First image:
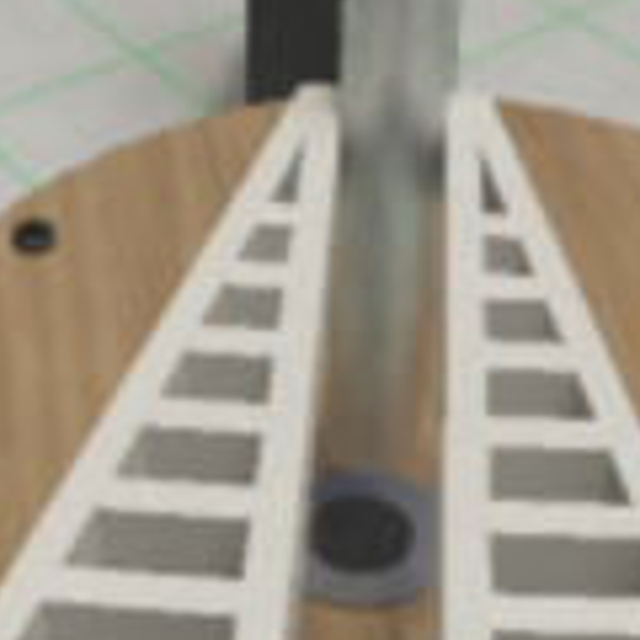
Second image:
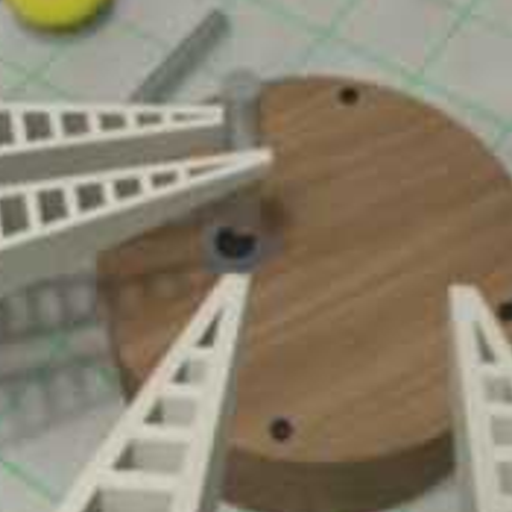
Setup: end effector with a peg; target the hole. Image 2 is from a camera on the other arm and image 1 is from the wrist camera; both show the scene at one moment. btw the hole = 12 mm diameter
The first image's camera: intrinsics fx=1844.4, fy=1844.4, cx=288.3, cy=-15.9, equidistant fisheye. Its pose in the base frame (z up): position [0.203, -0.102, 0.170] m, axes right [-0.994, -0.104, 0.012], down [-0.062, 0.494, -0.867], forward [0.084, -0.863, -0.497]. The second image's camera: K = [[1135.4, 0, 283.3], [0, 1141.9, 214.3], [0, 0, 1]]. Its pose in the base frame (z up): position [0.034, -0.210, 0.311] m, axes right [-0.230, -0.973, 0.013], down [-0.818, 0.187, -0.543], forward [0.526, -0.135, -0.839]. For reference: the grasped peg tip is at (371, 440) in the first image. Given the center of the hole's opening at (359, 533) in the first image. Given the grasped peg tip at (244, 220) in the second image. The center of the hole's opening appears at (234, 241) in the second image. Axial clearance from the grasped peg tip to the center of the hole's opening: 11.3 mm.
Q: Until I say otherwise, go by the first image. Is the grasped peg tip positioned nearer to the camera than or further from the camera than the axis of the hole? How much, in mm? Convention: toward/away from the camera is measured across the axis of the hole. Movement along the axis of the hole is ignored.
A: further, 2.9 mm
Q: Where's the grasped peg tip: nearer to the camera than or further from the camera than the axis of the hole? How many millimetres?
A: further, 2.9 mm
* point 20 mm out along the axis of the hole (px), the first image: (367, 398)
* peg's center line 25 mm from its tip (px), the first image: (384, 254)
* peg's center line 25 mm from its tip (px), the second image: (243, 171)
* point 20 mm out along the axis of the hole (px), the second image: (232, 204)
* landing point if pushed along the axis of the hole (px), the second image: (244, 241)
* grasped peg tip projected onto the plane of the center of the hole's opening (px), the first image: (367, 515)
